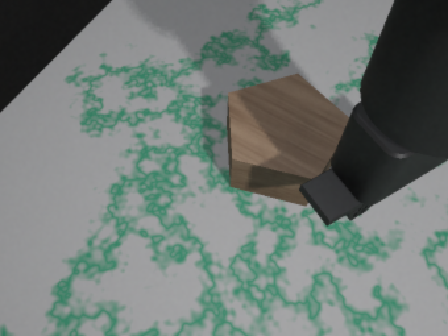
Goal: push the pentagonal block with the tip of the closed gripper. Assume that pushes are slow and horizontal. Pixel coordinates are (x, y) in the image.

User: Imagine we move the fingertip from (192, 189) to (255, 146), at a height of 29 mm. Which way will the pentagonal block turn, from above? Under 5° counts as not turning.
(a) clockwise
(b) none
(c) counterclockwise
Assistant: b
